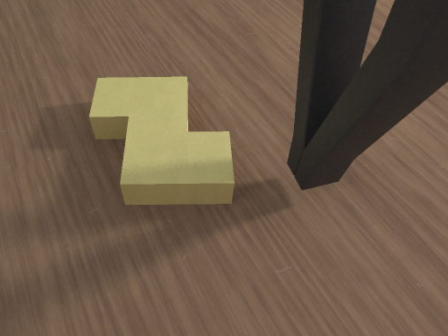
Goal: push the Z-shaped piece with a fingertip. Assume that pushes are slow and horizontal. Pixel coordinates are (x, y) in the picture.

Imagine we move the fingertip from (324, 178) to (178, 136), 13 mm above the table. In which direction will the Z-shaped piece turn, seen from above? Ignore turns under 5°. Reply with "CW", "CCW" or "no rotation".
no rotation
